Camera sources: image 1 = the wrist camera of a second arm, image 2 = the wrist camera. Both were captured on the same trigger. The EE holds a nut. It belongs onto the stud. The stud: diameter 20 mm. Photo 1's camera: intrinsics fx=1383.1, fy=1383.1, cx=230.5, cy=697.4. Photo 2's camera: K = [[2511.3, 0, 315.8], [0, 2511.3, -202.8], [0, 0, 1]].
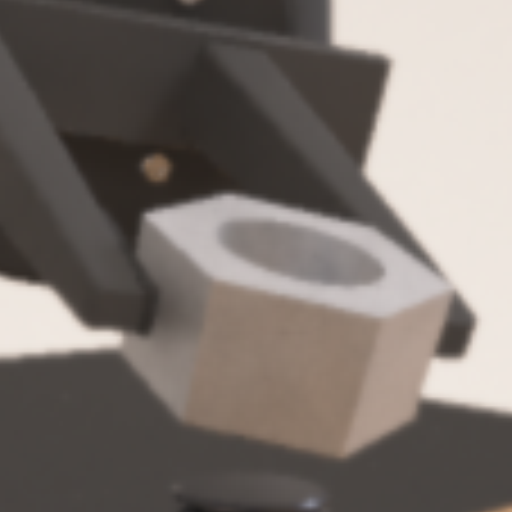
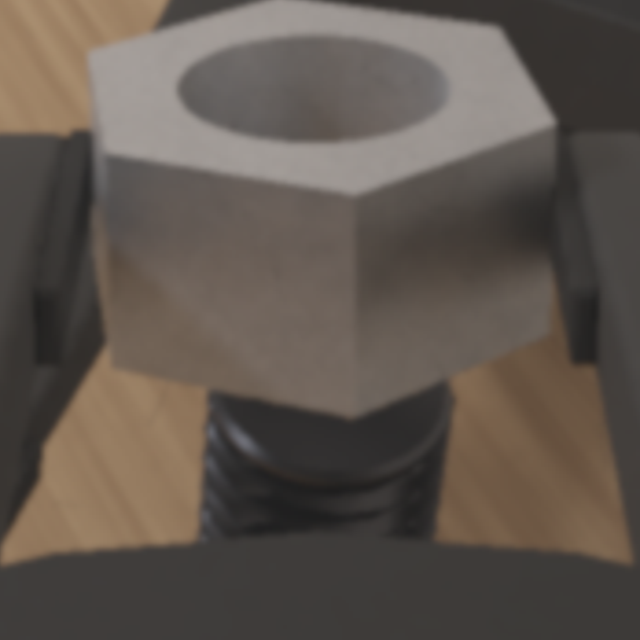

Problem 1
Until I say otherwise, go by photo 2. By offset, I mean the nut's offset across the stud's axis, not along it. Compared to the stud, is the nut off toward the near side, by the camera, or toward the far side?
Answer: Toward the near side, 2.6 mm.
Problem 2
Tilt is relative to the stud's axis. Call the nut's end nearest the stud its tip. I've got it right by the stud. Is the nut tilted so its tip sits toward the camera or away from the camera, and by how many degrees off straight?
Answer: Tip toward the camera, 17°
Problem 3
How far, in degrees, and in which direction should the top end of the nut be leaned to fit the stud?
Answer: 5° to the right
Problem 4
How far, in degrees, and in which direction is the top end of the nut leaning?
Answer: 5° to the left
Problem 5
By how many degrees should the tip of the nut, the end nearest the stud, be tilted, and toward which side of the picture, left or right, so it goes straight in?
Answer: 5° to the left
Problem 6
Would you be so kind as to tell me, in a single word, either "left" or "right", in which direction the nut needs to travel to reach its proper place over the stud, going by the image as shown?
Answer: right
